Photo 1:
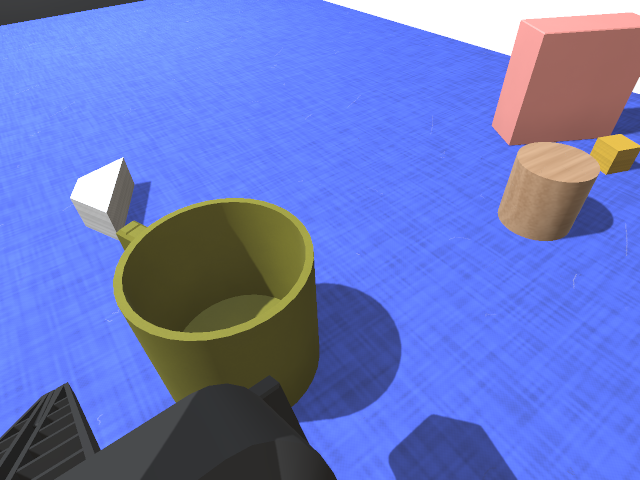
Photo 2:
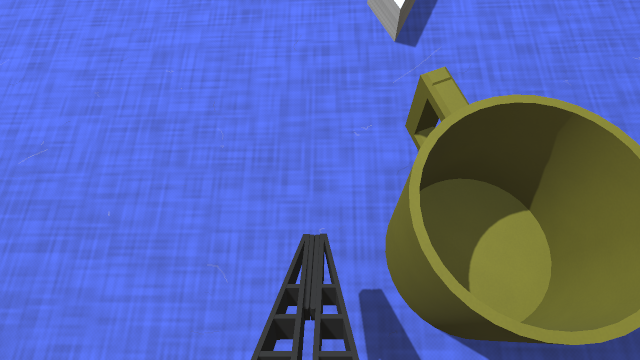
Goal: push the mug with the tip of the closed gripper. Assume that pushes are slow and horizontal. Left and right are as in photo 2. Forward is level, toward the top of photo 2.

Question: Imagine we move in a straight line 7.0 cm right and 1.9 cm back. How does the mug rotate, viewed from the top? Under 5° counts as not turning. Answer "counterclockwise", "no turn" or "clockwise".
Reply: counterclockwise

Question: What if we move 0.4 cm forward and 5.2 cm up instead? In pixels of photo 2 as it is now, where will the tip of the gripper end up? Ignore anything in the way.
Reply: [302, 181]

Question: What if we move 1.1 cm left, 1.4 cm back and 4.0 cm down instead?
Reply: [298, 287]
